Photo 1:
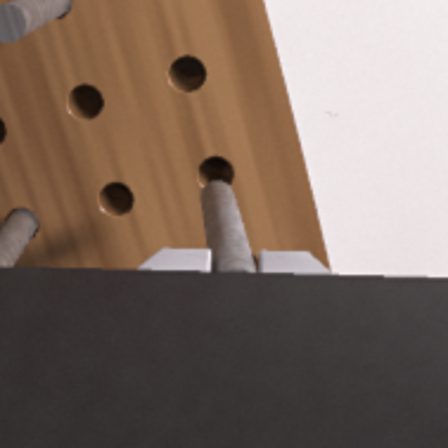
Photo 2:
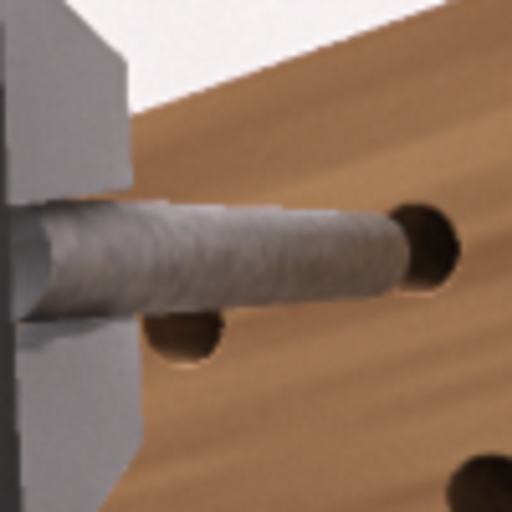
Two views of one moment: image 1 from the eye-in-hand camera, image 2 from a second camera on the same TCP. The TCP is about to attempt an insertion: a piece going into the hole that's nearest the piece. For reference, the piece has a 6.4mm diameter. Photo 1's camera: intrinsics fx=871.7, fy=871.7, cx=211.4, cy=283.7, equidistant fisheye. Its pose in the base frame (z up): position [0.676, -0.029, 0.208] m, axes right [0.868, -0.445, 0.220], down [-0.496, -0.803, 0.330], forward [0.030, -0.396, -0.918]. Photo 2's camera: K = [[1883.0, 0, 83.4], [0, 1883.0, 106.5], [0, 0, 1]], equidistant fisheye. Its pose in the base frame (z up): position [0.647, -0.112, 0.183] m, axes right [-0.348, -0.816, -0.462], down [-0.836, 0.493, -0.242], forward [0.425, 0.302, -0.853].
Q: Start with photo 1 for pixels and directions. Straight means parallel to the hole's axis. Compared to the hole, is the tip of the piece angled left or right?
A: Left.
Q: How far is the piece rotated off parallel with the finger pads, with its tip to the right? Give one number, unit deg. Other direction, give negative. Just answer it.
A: -4
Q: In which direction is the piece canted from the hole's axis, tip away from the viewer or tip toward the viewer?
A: away
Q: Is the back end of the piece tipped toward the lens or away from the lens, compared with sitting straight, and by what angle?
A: Toward the lens, 5°
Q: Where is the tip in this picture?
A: [217, 197]
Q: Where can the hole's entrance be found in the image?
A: [215, 174]
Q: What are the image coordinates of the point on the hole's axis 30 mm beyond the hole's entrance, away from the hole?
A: [210, 222]
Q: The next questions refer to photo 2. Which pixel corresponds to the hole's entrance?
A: [415, 249]
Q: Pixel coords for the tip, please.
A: [368, 255]
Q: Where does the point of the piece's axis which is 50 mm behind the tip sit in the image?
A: [36, 259]
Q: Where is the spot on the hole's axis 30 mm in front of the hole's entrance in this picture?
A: [312, 284]
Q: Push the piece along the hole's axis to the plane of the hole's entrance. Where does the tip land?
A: [416, 240]
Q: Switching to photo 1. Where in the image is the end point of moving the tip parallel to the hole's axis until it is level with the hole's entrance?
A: [219, 174]
